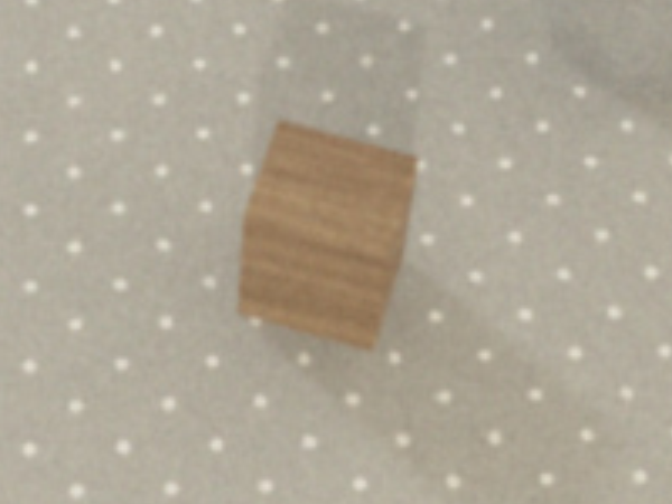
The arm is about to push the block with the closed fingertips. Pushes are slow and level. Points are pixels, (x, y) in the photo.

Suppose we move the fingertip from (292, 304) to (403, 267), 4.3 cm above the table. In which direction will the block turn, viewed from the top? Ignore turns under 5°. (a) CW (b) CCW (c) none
b
